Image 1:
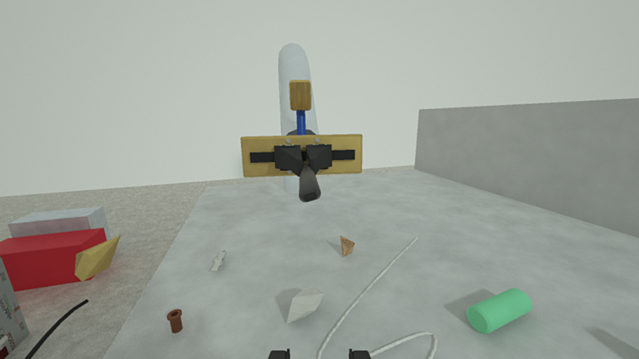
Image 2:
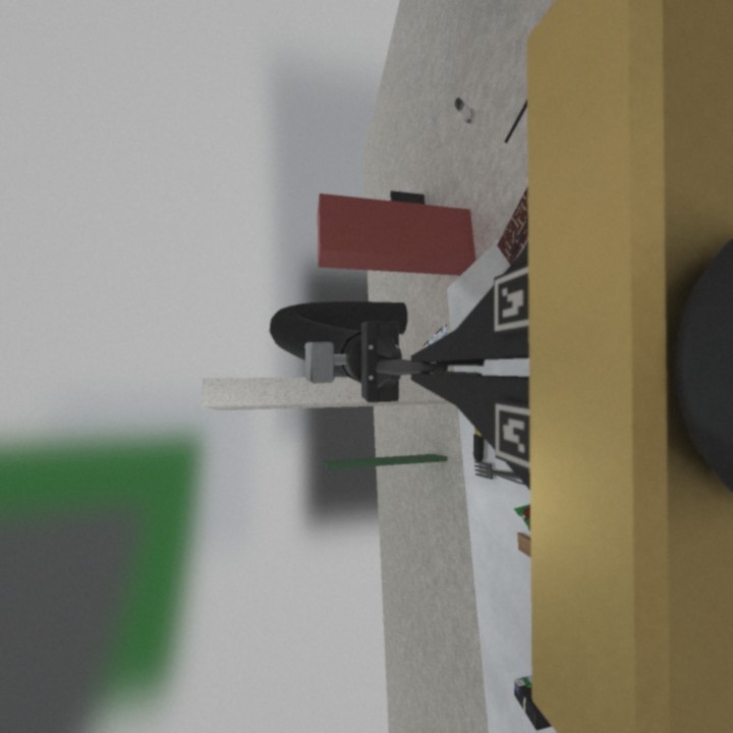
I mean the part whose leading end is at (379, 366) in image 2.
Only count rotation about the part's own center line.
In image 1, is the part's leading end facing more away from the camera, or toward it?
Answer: Toward
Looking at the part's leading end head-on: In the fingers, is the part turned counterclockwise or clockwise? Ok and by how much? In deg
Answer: Counterclockwise, 14°
